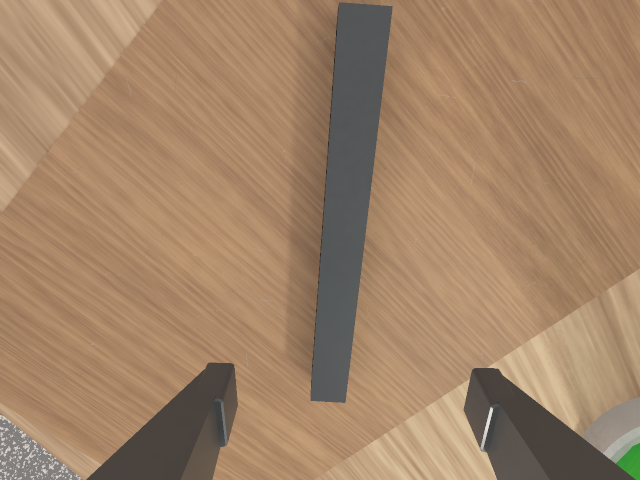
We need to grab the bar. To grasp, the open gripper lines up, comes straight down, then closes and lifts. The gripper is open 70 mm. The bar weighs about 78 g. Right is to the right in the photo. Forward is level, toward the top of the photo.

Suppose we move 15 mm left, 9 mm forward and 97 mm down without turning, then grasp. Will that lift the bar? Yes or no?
Yes
